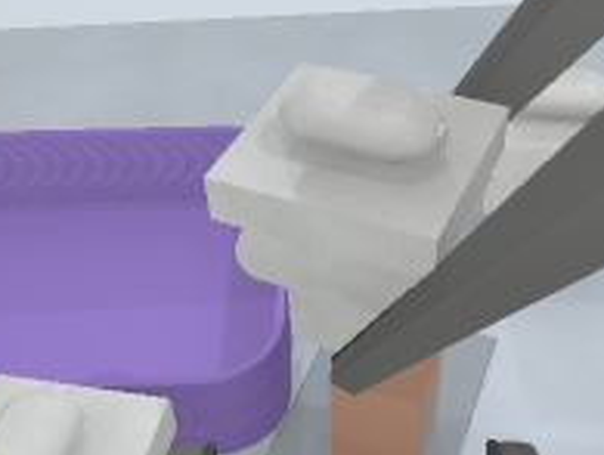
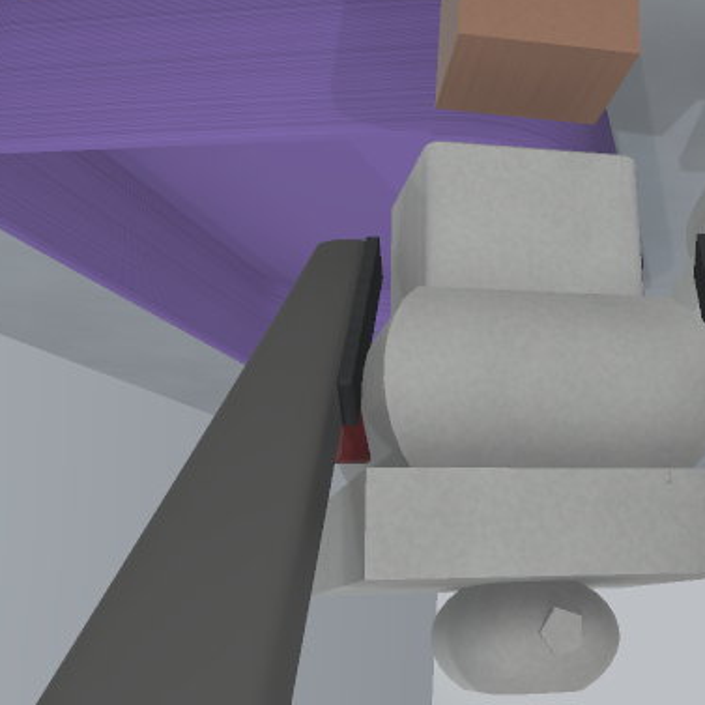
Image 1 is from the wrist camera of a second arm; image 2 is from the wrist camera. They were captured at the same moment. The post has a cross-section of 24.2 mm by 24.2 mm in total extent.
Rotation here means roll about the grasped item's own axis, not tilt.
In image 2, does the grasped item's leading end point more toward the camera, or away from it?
Away
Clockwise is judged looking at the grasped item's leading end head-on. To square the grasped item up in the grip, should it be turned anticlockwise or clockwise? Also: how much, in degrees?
17 degrees clockwise
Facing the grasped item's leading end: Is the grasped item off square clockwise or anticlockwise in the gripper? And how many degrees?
17 degrees anticlockwise
